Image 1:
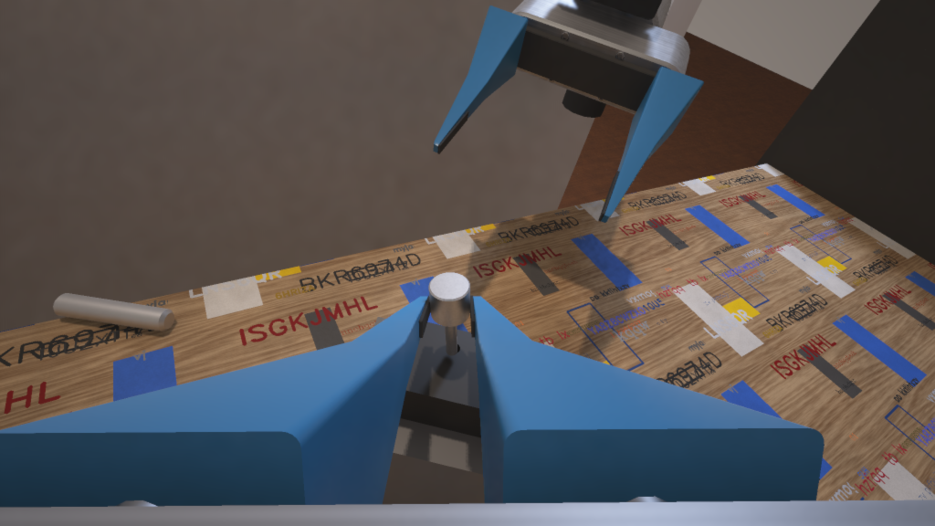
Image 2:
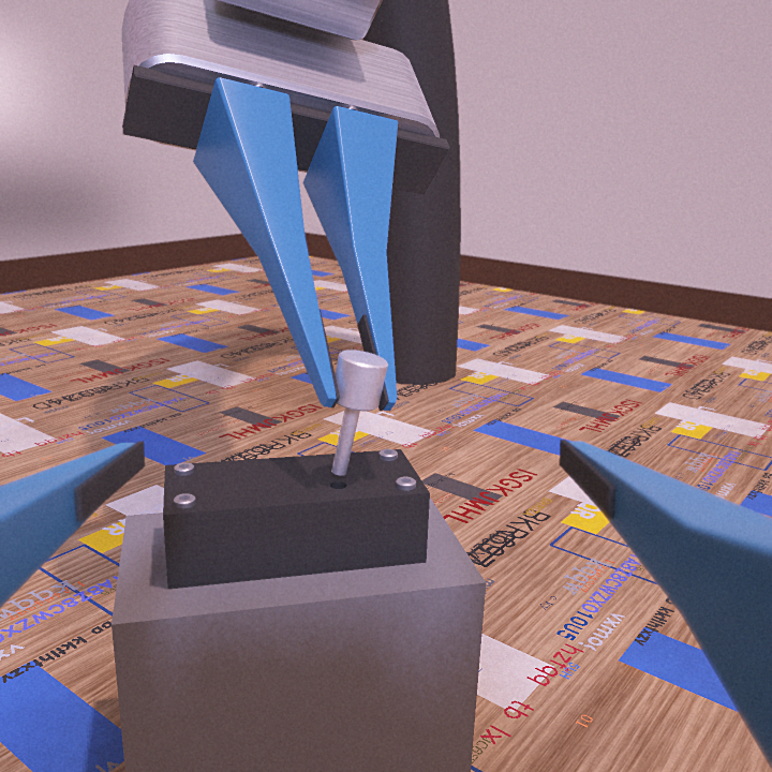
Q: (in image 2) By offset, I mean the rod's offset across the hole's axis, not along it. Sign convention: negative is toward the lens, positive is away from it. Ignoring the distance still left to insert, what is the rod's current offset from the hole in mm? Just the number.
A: 3.5
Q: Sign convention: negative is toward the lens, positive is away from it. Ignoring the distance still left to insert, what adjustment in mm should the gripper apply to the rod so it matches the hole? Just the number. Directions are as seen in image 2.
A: -3.5
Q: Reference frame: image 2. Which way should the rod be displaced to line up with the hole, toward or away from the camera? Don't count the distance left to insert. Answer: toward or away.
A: toward
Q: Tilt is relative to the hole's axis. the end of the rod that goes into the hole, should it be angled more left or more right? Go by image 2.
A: right
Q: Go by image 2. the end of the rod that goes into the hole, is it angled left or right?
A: left
